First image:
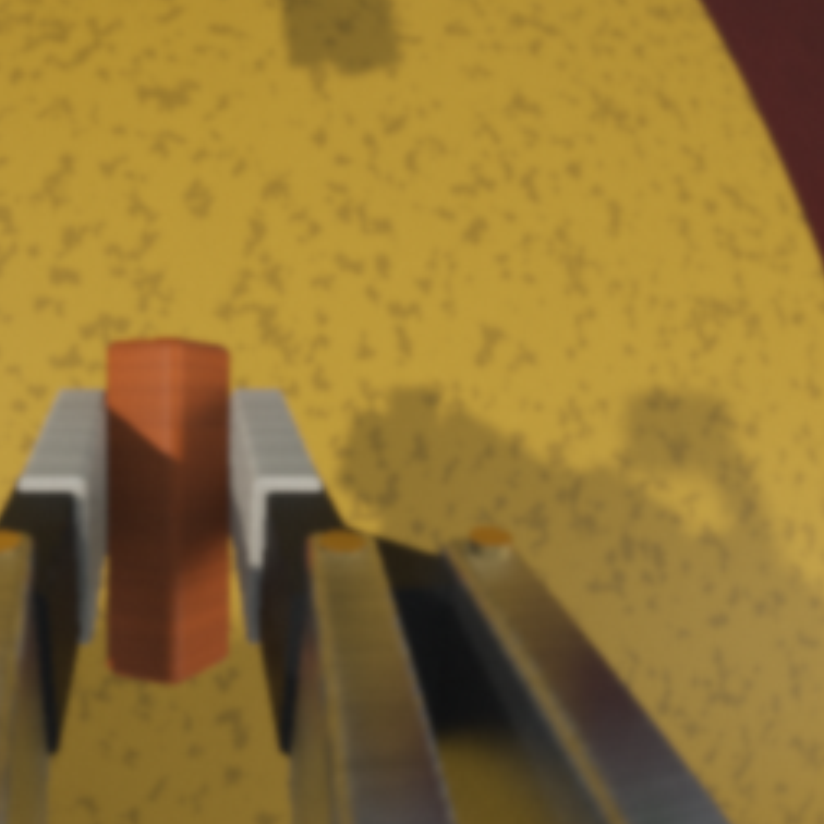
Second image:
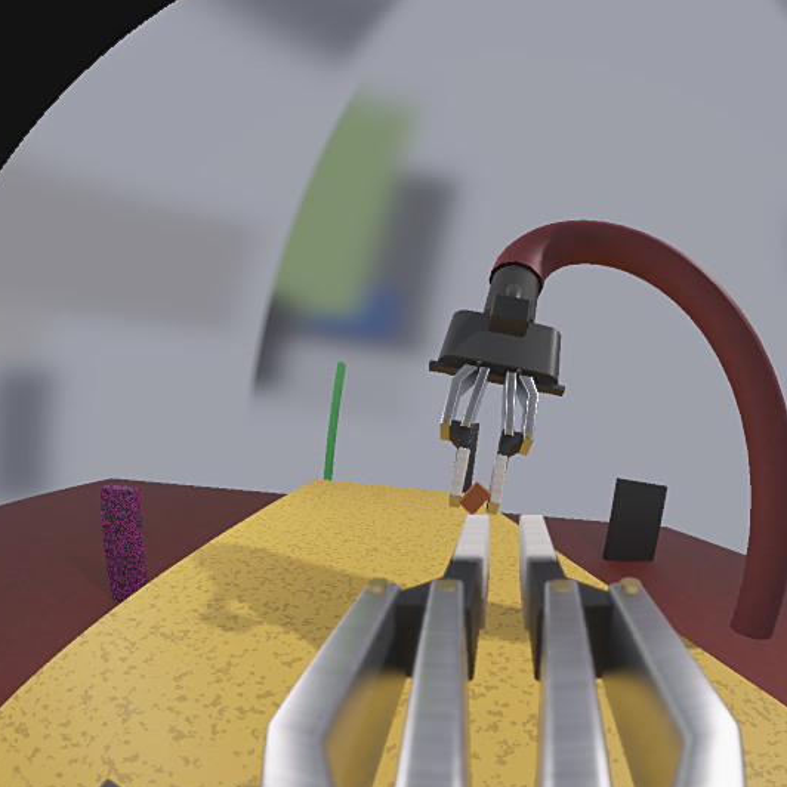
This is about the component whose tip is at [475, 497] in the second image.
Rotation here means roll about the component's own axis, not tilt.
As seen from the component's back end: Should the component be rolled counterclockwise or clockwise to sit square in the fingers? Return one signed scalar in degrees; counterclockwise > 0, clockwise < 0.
-31
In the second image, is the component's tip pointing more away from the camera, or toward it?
Toward
